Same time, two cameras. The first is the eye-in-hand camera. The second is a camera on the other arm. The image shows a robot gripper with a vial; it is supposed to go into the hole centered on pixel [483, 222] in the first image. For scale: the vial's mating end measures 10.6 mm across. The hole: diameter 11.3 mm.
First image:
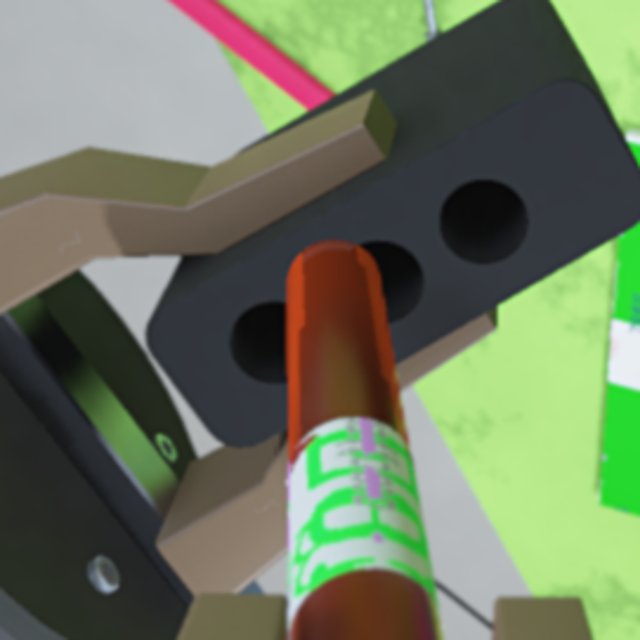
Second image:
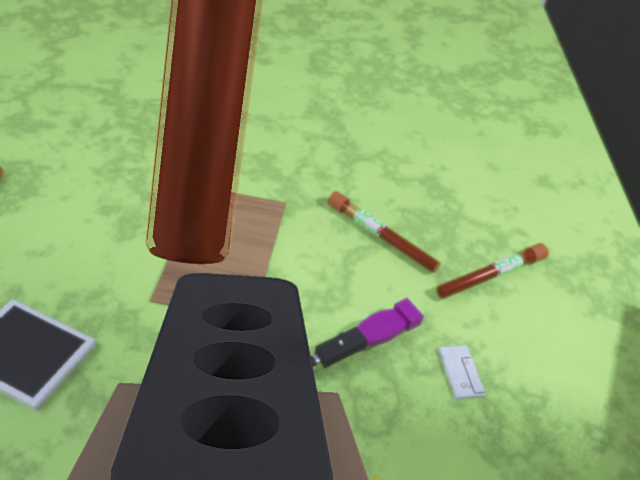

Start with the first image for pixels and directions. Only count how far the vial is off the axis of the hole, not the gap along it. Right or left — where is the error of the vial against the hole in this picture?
Left

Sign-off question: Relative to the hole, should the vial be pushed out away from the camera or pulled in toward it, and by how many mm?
In toward the camera, 3.5 mm

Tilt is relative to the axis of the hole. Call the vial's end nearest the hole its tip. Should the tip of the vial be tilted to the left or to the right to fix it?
The tip should be tilted to the right.

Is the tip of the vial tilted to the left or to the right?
The tip is tilted to the left.
